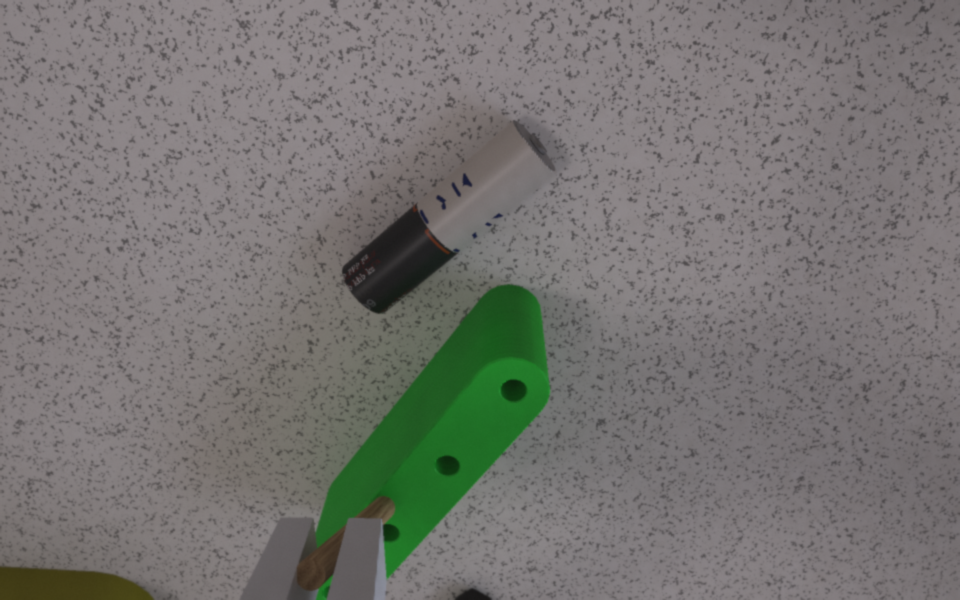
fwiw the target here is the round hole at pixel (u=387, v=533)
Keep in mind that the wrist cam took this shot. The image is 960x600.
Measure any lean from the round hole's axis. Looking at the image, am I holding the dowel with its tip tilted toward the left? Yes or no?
No
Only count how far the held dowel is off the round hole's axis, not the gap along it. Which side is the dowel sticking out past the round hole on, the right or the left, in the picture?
left
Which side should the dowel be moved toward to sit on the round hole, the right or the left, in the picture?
right
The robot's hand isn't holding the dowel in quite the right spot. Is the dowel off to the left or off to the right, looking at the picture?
It's off to the left.
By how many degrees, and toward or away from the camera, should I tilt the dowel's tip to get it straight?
26 degrees, toward the camera.
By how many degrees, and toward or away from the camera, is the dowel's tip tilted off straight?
26 degrees, away from the camera.
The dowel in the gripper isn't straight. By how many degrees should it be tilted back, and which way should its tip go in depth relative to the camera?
26°, tip toward the camera
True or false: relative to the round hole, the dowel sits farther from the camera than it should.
False
